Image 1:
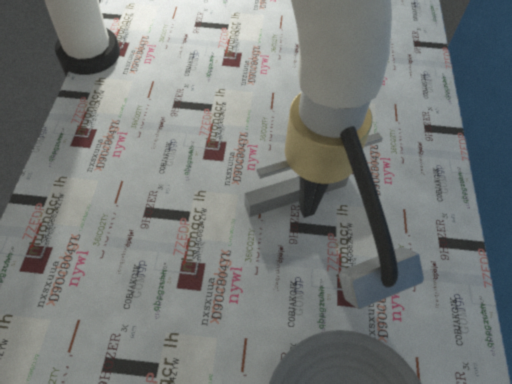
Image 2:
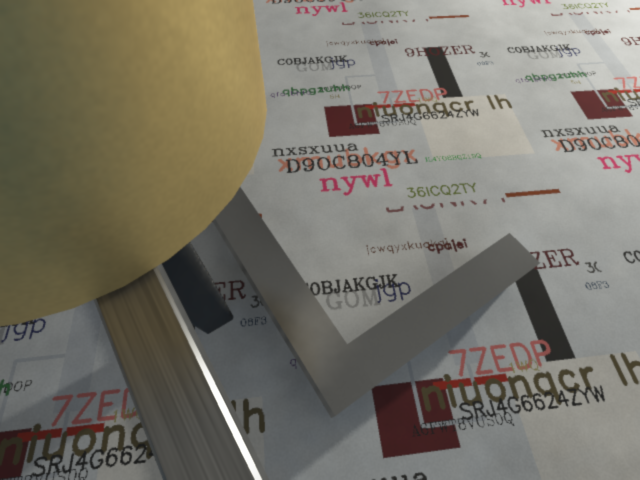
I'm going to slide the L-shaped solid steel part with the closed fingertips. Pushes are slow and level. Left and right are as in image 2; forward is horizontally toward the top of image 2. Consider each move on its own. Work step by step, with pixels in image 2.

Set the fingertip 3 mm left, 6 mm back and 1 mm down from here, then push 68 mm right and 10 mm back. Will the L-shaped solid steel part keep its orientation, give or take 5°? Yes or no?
Center of mass: (339, 290)
Path: (206, 326) to (359, 350)
Looking along the push, its line passes 24 mm right of the center of mass.
Pushing on the right turns it counterclockwise.
Answer: No

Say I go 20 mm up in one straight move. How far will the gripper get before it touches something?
Path of the gripper's tip: (214, 314) to (202, 300)
Height above the table: 7 mm to 27 mm
Nothing is in the way.
Answer: All the way
